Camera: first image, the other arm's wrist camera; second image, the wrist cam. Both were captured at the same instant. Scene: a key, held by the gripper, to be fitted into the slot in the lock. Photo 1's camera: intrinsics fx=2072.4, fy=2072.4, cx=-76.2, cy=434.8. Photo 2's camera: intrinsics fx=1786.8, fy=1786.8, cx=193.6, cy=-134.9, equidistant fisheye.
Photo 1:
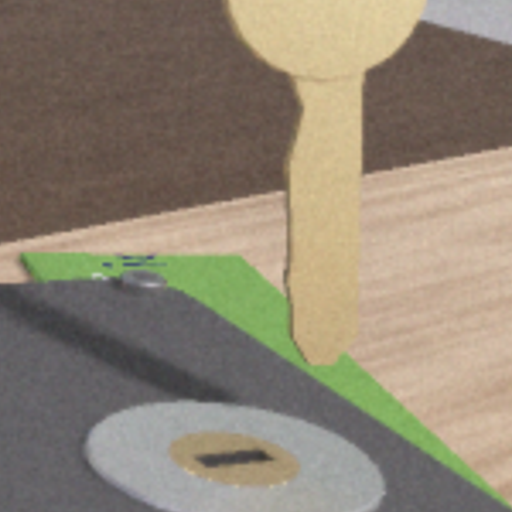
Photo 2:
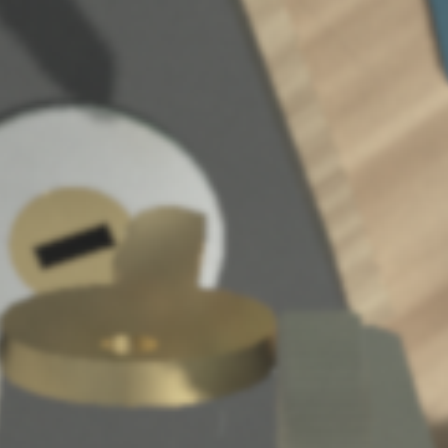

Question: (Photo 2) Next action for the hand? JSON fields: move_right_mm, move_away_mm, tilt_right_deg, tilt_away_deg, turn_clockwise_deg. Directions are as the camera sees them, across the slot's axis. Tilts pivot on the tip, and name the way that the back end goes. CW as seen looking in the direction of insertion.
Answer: {"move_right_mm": -9.5, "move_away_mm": 6.9, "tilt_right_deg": 5, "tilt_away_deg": 12, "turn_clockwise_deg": -20}
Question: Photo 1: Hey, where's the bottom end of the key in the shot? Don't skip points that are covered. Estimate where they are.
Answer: (318, 363)
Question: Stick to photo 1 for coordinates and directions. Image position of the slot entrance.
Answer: (233, 458)
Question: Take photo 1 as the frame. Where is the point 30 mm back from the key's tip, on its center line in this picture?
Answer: (323, 75)
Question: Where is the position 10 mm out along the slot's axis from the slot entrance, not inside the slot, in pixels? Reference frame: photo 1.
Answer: (248, 369)
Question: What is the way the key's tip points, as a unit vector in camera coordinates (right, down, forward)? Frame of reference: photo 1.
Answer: [0.03, 0.98, 0.22]
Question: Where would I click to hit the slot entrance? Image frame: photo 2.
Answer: (74, 246)
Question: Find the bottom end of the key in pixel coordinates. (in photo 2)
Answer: (169, 217)
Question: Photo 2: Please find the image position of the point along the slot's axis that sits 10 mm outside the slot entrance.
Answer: (73, 290)
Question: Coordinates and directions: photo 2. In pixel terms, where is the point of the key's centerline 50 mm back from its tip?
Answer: (126, 381)
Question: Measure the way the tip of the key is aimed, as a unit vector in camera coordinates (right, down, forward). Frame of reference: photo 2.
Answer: [0.05, -0.04, 1.00]
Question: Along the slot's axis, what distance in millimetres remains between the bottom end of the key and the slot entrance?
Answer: 8 mm
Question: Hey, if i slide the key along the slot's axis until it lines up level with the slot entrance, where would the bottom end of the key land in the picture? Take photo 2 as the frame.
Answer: (166, 182)
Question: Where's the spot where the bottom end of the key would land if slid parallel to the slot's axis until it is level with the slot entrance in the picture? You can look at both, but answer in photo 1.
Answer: (306, 435)
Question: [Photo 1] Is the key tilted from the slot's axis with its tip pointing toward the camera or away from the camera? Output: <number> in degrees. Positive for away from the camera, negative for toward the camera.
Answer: -10
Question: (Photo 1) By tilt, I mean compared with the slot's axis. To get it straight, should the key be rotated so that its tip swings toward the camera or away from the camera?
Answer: Away from the camera
